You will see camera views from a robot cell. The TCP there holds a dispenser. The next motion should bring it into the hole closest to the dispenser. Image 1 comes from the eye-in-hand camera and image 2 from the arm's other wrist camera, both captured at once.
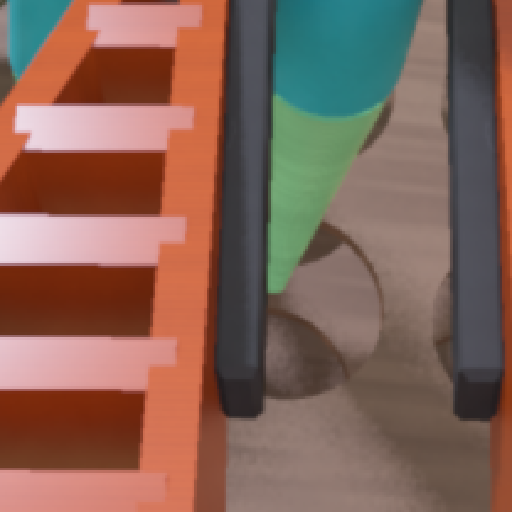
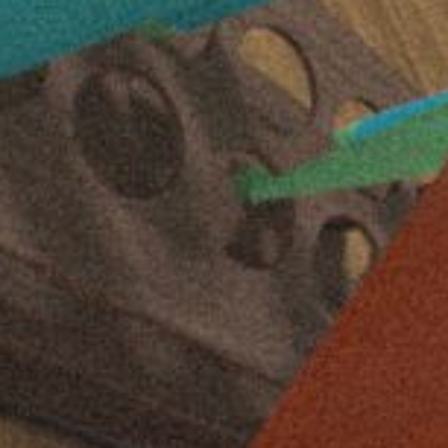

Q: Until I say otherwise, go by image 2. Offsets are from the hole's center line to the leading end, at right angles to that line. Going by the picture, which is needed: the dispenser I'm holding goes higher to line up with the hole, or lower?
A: lower
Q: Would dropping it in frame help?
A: Yes
